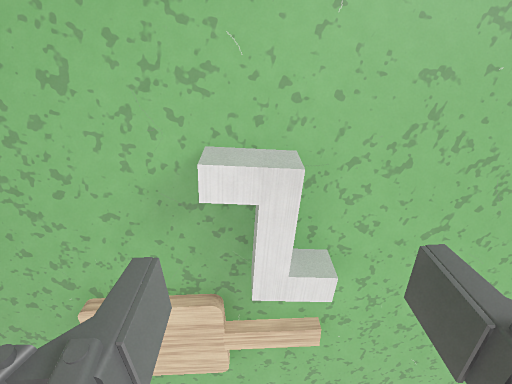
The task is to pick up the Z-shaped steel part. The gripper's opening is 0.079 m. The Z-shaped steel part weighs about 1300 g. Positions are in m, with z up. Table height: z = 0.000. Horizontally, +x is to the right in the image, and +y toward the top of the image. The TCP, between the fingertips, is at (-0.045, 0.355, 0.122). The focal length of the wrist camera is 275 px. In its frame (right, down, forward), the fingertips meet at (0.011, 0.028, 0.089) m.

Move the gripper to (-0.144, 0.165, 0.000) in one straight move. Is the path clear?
No

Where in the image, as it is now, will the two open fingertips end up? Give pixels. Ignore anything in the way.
(128, 328) and (205, 325)

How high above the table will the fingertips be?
0.000 m

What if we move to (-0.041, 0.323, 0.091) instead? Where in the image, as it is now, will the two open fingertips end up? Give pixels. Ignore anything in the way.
(203, 281) and (367, 274)

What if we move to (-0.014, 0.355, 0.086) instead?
(258, 219) and (436, 211)

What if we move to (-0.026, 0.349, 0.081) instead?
(231, 224) and (400, 216)
